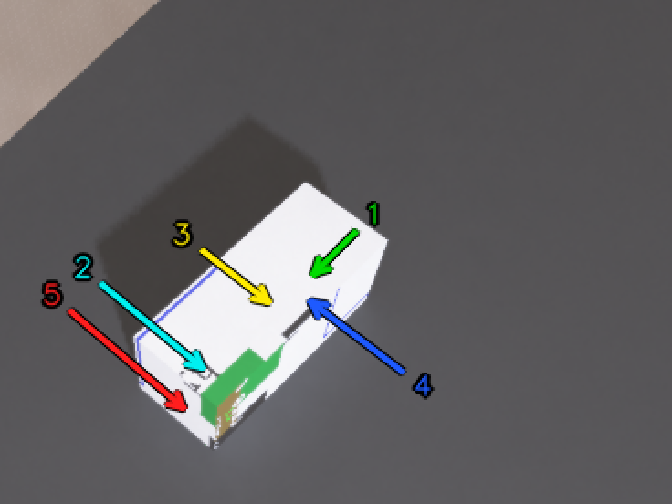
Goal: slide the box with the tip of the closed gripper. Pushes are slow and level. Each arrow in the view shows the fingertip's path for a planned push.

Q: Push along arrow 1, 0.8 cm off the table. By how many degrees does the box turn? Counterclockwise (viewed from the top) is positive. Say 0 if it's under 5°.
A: 0
